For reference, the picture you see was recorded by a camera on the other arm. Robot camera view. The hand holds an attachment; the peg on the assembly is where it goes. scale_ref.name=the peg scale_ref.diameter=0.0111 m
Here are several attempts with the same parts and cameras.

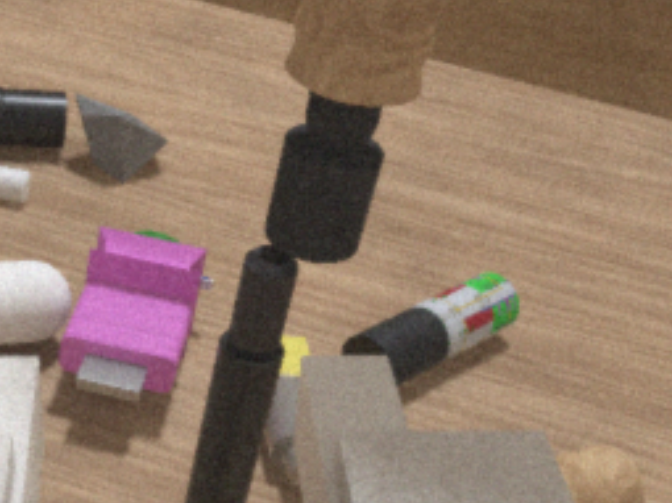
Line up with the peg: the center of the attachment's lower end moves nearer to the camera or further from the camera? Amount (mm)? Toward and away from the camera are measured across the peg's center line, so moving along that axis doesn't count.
nearer, 4 mm
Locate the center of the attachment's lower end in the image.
(310, 237)

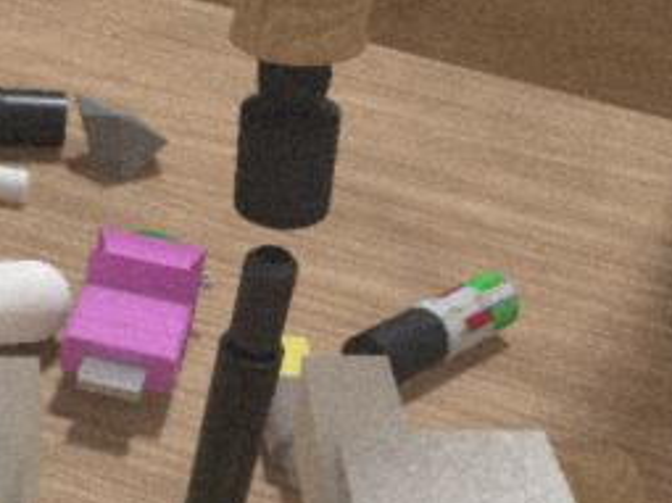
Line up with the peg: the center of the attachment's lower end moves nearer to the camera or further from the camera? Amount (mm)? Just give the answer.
nearer, 5 mm
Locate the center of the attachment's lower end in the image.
(280, 205)

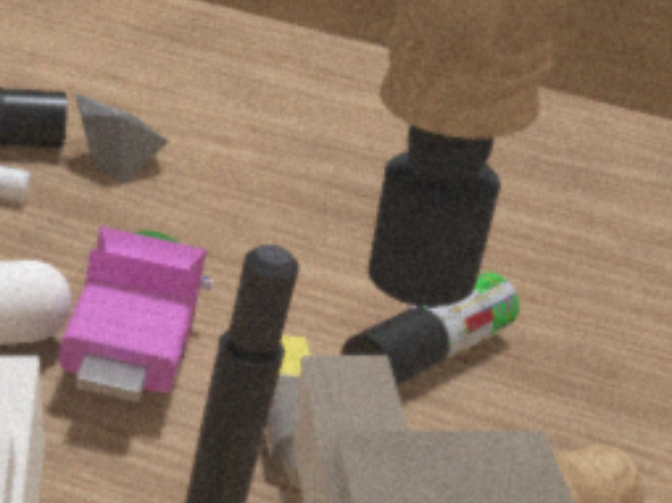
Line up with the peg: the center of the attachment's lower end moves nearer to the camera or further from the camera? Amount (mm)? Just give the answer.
further, 16 mm
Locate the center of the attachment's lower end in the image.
(421, 275)

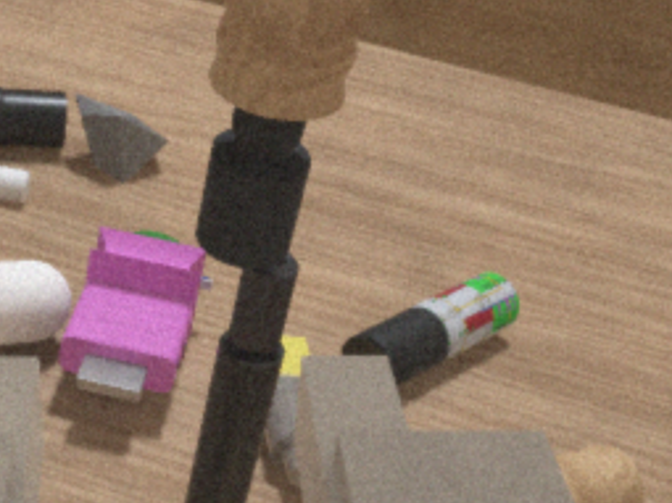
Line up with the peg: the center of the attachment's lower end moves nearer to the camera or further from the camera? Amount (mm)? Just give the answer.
nearer, 1 mm
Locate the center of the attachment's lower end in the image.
(242, 240)

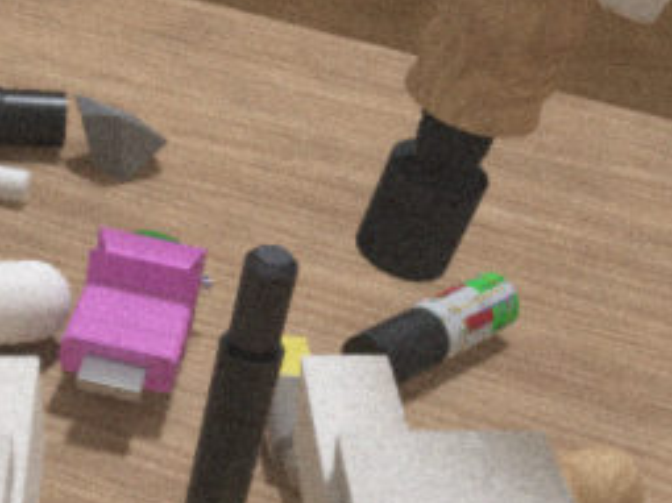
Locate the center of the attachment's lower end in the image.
(400, 252)

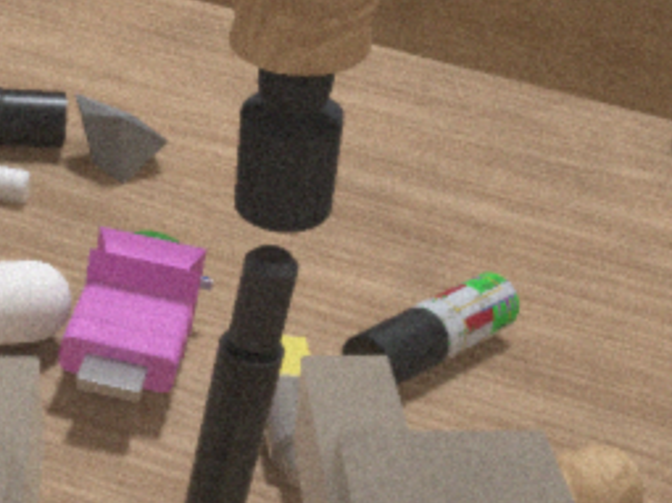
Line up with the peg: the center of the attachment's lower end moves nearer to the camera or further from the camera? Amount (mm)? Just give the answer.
nearer, 2 mm
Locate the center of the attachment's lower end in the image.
(282, 205)
